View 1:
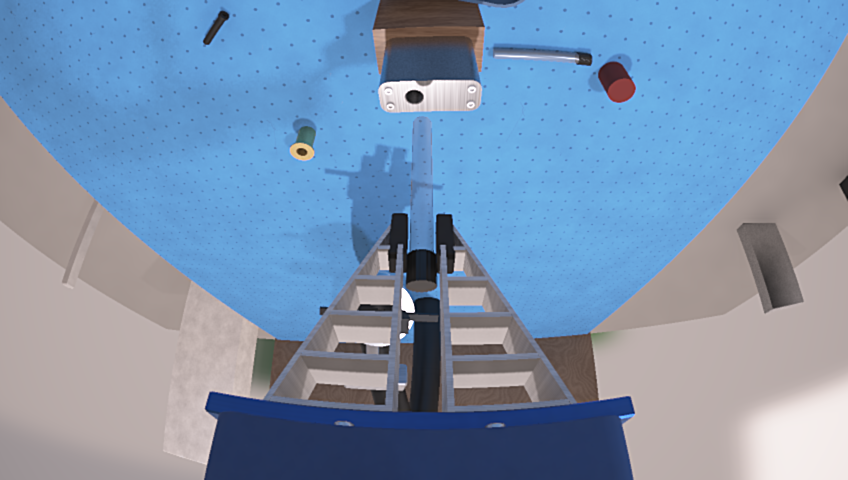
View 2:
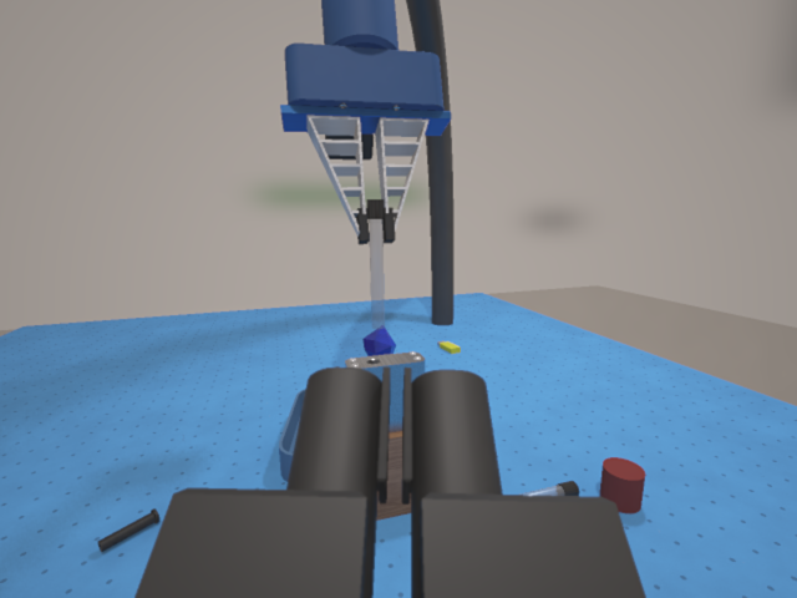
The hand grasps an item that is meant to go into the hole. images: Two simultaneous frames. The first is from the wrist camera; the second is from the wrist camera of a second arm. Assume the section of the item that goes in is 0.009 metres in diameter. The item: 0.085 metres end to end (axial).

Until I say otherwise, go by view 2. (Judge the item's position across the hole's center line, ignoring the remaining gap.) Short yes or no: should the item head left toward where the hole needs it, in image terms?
Yes
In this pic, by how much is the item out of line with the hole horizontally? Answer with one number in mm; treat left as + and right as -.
-3.9 mm
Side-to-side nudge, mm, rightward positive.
-3.9 mm
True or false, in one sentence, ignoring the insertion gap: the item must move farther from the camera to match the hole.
False, it must not move farther from the camera.
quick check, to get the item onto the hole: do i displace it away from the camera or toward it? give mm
toward the camera, 2.8 mm
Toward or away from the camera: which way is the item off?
Away from the camera
